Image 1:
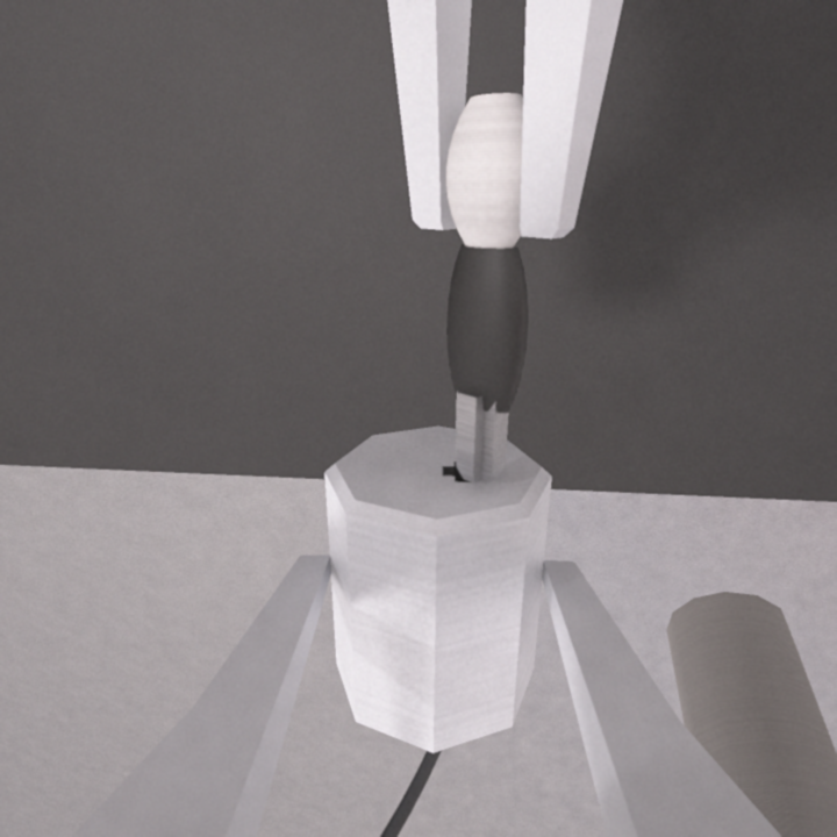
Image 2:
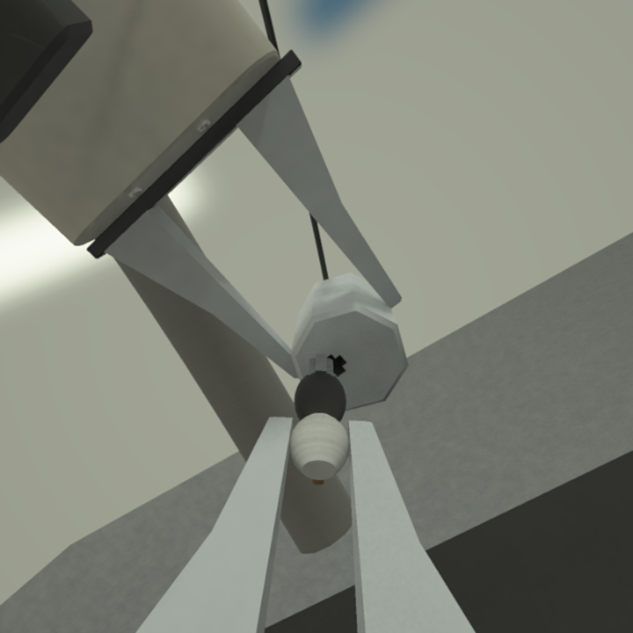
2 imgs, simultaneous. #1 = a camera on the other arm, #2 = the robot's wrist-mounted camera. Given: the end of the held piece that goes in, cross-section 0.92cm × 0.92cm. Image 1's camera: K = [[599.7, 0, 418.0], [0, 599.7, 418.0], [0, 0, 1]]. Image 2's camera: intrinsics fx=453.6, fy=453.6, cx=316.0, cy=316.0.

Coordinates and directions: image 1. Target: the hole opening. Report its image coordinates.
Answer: (465, 471)
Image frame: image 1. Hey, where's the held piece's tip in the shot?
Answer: (479, 476)
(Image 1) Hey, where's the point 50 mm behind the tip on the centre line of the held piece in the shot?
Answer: (490, 208)
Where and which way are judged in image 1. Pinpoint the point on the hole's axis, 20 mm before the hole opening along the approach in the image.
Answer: (468, 379)
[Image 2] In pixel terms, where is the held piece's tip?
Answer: (320, 361)
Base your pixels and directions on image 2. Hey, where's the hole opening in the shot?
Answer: (334, 365)
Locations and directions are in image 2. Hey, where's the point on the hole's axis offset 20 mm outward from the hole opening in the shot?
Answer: (335, 388)
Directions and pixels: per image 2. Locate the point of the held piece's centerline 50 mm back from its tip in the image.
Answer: (319, 433)
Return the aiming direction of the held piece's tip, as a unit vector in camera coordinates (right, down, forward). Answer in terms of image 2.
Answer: [0.02, -0.33, 0.94]
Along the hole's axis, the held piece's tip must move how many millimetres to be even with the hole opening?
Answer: 2 mm
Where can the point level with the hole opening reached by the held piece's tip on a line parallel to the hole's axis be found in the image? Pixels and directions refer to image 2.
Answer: (320, 359)
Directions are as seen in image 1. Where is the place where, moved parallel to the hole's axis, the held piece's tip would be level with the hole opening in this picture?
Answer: (478, 484)
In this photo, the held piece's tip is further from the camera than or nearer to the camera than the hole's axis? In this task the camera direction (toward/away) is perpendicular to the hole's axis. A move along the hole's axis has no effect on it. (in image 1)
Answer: nearer
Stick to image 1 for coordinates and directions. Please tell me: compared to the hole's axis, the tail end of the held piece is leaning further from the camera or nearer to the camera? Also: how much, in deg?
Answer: further, 1°
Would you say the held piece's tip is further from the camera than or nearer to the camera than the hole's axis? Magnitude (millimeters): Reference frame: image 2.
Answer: nearer, 3 mm
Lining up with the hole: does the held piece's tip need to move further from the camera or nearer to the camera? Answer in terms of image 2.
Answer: further
